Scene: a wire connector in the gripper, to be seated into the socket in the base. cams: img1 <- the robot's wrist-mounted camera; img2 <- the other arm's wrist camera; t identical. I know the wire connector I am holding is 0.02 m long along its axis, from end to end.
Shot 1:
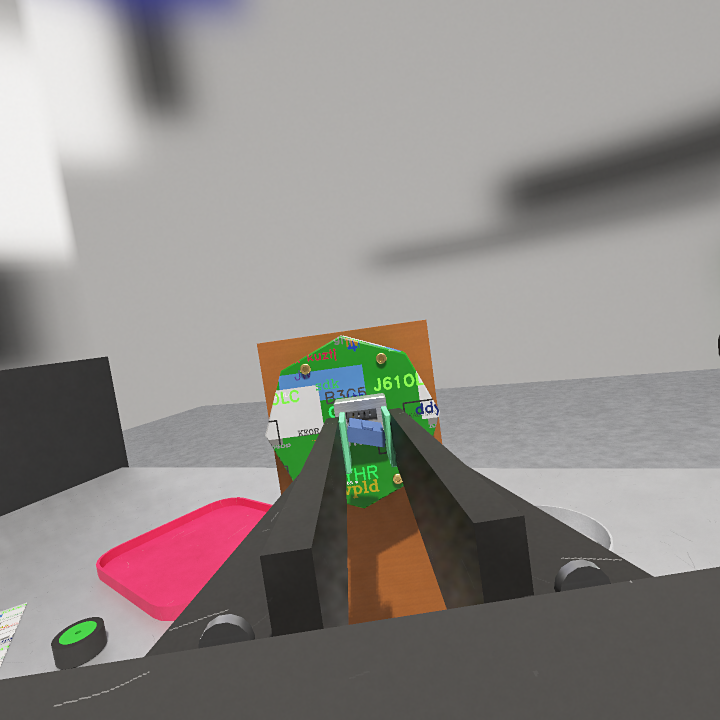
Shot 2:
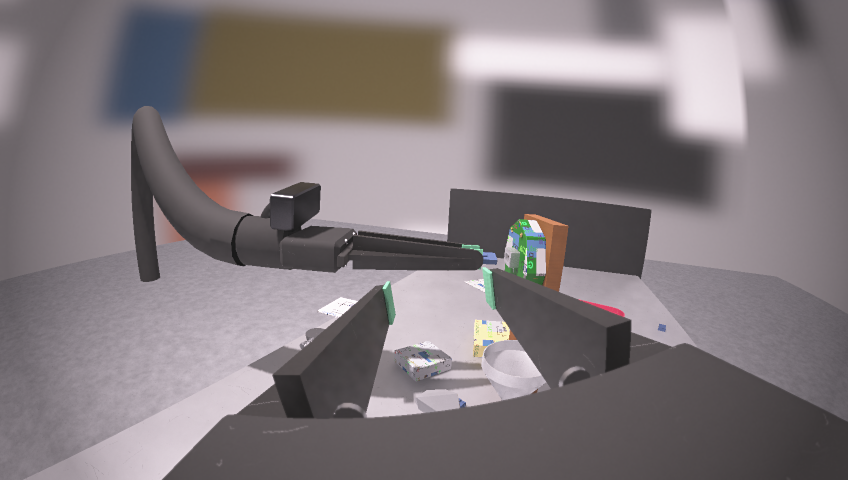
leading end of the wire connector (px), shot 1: (364, 426)
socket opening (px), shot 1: (361, 416)
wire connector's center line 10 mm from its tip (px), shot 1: (365, 431)
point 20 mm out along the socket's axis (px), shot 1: (361, 427)
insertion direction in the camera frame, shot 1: [0.01, -0.08, 1.00]
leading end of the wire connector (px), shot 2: (495, 258)
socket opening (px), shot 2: (507, 257)
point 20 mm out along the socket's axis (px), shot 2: (486, 256)
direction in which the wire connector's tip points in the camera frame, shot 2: [1.00, 0.07, 0.07]
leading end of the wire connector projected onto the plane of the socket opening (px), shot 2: (507, 259)
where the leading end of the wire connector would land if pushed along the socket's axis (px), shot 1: (364, 420)

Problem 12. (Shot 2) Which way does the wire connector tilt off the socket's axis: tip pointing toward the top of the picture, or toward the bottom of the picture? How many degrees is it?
down, 0.7 degrees

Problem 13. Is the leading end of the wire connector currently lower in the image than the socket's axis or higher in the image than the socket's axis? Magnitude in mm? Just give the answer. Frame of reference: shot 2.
lower, 2.0 mm

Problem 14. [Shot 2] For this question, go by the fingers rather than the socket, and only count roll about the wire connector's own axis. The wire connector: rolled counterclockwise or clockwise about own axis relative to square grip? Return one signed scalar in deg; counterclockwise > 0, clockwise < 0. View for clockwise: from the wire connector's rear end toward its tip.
-17.5

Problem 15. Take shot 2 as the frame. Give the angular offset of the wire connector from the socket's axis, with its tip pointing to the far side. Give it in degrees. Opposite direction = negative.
2.9

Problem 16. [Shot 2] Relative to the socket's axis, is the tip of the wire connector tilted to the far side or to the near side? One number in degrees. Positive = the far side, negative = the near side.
2.9

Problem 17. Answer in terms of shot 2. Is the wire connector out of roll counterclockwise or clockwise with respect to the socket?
clockwise
